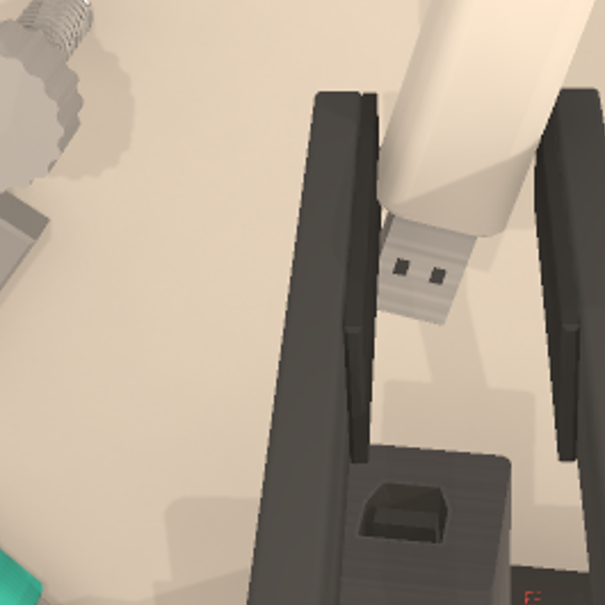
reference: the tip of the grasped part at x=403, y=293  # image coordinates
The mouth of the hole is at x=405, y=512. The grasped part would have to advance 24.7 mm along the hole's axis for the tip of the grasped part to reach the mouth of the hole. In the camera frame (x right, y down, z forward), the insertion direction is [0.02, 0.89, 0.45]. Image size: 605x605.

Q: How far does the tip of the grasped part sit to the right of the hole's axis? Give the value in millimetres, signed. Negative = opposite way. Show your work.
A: Tip at x=403, y=293, hole at x=405, y=512
Gap along the axis ≈ 24.7 mm
Pushed straight in, it lands at x=409, y=487
Its miss has a component of 4.5 px to the right
Scale that way ≈ 9.72 px/mm
Offset = 4.5 / 9.72 = 0.5 mm
So: 0.5

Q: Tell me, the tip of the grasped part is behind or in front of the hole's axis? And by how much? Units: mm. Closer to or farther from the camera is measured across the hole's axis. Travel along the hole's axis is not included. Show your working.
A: Tip at x=403, y=293, hole at x=405, y=512
Gap along the axis ≈ 24.7 mm
Pushed straight in, it lands at x=409, y=487
Its miss has a component of 24.3 px away from the viewer
Scale that way ≈ 6.95 px/mm
Offset = 24.3 / 6.95 = 3.5 mm
So: 3.5 mm behind

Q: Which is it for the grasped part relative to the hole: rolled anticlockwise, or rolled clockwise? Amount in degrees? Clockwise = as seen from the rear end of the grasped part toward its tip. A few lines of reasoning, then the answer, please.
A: Across its tip, its midline runs from x=363, y=284 to x=443, y=303
Matched to the hole, that would run from x=364, y=280 to x=442, y=307
So it's rolled about 8° anticlockwise
So: 8 degrees anticlockwise

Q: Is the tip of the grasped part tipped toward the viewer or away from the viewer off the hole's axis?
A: away

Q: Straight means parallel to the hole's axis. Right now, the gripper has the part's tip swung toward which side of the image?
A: Left

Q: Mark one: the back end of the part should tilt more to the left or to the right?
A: left
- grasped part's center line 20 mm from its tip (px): x=464, y=126
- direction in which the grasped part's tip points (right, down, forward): [-0.28, 0.84, 0.46]
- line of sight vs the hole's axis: 46 degrees
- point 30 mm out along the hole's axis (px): x=397, y=270
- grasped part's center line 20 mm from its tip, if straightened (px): x=398, y=115
